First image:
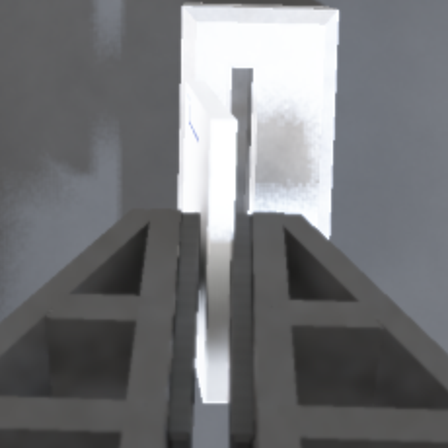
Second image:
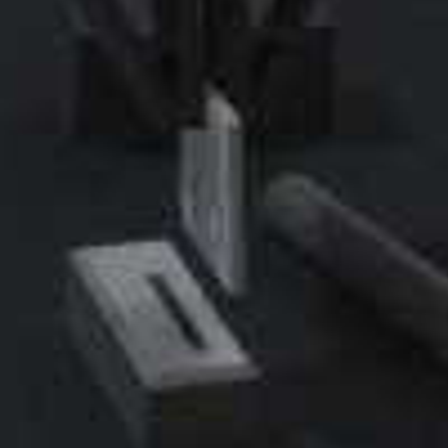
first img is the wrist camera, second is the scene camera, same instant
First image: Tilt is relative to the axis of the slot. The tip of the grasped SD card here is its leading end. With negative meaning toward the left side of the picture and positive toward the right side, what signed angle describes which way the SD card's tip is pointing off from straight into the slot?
-5°
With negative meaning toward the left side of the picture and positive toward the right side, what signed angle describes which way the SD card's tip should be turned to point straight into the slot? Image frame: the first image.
+5°
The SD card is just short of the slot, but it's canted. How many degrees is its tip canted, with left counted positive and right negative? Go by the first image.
+5°
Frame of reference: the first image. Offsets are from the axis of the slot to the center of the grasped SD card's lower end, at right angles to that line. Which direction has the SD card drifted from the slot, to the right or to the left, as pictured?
It has drifted to the left.
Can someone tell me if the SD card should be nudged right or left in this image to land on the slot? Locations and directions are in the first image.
It should be nudged right.
